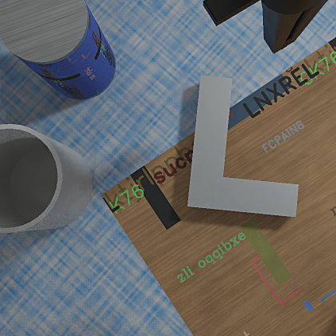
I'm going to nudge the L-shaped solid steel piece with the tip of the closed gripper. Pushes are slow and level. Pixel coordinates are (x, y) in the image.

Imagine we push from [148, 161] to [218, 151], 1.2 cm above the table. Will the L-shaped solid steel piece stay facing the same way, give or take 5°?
No.
